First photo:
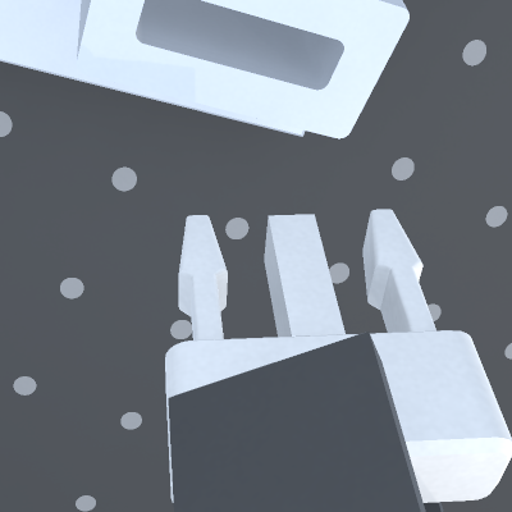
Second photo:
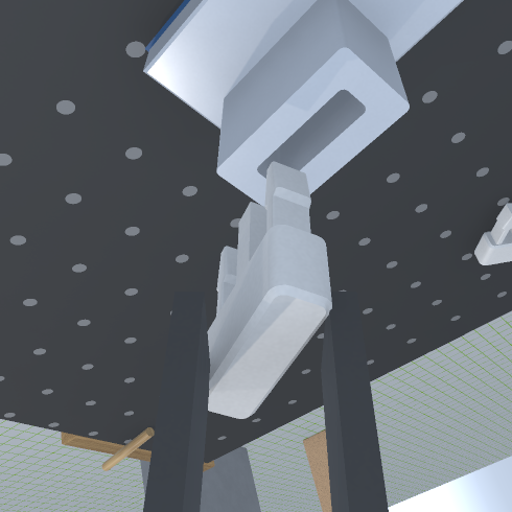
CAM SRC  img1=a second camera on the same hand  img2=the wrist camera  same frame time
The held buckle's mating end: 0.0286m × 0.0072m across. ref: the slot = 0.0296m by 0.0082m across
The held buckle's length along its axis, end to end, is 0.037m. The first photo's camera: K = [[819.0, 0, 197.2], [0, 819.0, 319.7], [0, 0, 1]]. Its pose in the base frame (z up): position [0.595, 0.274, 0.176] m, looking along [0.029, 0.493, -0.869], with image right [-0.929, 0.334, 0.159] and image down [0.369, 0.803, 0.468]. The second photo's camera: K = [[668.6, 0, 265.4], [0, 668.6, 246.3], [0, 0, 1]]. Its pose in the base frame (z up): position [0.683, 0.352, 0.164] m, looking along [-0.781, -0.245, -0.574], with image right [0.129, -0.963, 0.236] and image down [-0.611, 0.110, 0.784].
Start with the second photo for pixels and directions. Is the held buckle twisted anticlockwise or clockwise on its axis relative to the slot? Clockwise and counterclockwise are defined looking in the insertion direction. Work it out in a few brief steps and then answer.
Across its leading end, its midline runs from (244, 210) to (278, 222)
Matched to the slot, that would run from (247, 206) to (275, 225)
So it's rolled about 17° anticlockwise
So: Anticlockwise

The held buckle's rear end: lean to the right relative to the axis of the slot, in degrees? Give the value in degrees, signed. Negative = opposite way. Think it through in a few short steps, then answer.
Leading end at (261, 216)
30 mm back along its center line: (260, 330)
If it were straight, that would be at (260, 330)
The difference has a component of 0.0 px to the left
At about 6.09 px/mm, that's 0.0 / 6.09 = 0.0 mm
Its rear end leans asin(0.0 / 30) = 0° that way
So: 0

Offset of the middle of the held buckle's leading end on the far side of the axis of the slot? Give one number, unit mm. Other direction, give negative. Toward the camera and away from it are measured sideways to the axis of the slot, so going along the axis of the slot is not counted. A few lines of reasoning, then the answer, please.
The second photo: leading end at (261, 216), slot at (309, 140)
The first photo: leading end at (288, 234), slot at (241, 41)
Let g be the gap along the axis, d the offset away from the second photo's camera, and s the offset to the right in the second photo
s ≈ -10.9 mm
In the second photo it looks 13.8 mm out along the axis: 0.54 g + 0.84 d + 0.05 s = 13.8
In the first photo it looks 0.7 mm across the axis (right is positive): 0.97 d - 0.24 s = 0.7
Solving: g = 29.6 mm, d = -2.0 mm
So: -2.0

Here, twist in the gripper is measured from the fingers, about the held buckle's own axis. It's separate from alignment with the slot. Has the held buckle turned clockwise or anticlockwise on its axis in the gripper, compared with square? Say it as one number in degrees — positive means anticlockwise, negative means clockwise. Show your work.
Across its leading end, its midline runs from (244, 210) to (278, 222)
Square in the fingers, that would run from (243, 216) to (279, 216)
So it's rolled about 25° clockwise
So: -25
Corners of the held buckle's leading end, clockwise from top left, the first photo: (186, 215), (393, 209), (383, 253), (186, 259)
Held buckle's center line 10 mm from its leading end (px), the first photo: (300, 289)
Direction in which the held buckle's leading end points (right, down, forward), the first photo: [-0.06, -0.72, 0.69]
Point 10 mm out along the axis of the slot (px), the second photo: (311, 164)
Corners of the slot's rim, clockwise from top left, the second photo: (254, 169), (343, 86), (368, 109), (279, 188)
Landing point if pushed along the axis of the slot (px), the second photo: (262, 135)
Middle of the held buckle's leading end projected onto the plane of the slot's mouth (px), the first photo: (260, 107)

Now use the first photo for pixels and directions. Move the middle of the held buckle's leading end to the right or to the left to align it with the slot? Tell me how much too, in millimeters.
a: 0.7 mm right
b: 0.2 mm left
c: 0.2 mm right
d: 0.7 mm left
d
